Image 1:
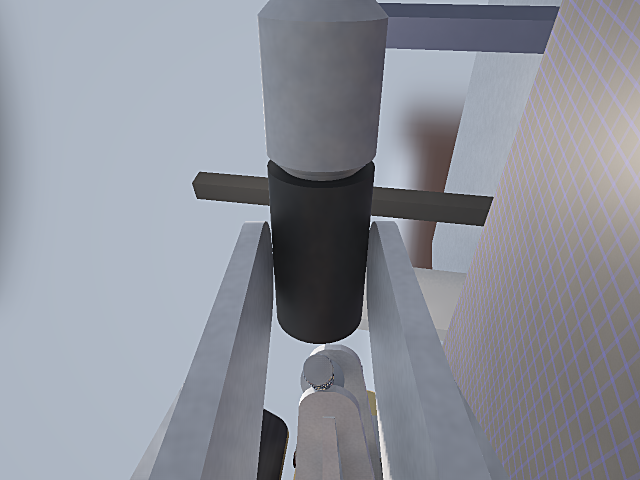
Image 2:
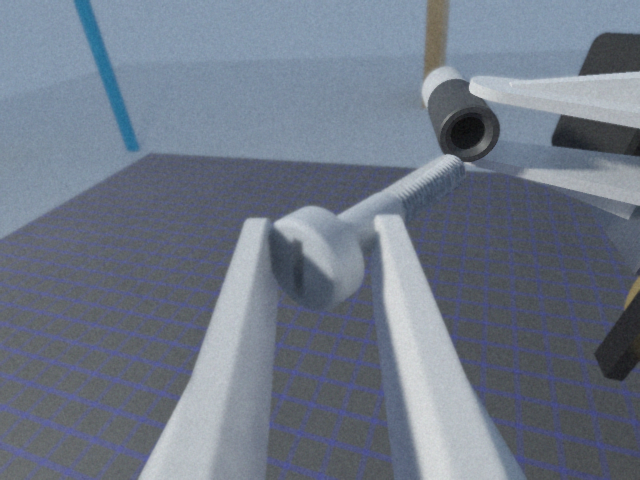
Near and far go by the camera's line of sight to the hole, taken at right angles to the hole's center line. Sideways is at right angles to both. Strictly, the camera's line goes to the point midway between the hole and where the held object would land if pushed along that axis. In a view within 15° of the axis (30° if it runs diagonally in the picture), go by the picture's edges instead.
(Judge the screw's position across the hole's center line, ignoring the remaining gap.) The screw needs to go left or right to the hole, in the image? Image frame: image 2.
Right
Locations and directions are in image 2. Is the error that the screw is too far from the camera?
No
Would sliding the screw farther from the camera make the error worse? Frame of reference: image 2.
No
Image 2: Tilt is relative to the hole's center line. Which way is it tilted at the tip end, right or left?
right
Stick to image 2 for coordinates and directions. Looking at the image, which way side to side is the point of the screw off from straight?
Right
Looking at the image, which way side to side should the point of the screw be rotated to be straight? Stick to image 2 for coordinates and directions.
Left
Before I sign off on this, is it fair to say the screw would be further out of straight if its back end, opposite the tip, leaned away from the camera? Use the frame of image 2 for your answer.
No
